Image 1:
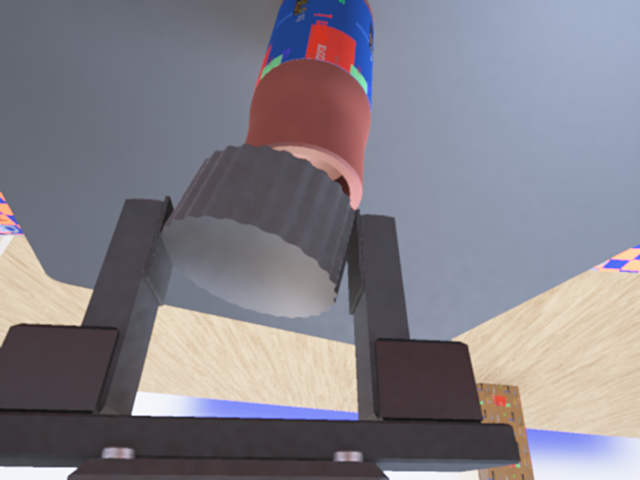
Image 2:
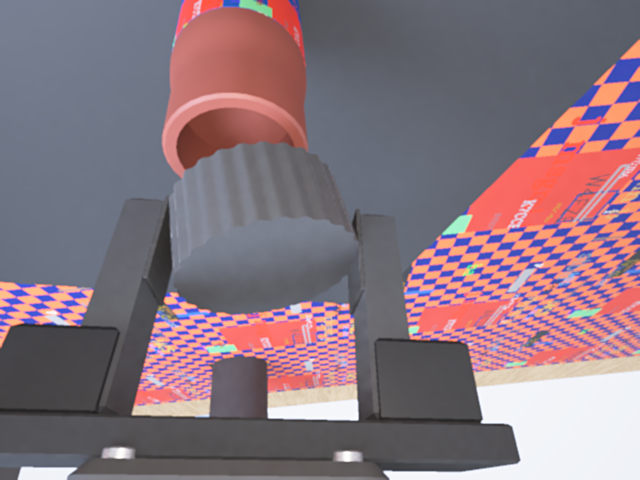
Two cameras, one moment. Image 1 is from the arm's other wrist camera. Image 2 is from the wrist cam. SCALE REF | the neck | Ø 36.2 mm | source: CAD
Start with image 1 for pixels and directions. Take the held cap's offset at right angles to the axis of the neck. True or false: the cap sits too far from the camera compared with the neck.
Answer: False
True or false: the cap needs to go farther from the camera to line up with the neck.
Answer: True
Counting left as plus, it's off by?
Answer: 5 mm
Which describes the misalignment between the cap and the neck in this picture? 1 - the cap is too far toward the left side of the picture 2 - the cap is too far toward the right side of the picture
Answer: 1
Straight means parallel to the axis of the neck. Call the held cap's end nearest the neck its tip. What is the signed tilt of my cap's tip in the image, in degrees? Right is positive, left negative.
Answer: 10°
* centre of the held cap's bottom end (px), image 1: (276, 207)
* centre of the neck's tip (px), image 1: (298, 192)
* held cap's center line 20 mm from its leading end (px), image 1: (248, 273)
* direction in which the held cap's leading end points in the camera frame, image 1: [0.26, -0.80, 0.55]
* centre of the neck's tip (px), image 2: (237, 155)
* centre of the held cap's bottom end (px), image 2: (256, 204)
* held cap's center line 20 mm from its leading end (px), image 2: (271, 272)
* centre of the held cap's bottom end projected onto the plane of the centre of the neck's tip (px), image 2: (256, 172)
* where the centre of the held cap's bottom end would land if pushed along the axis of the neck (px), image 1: (283, 175)
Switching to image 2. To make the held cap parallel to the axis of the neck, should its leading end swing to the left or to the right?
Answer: right
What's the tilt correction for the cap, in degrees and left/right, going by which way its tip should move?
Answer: 10° right
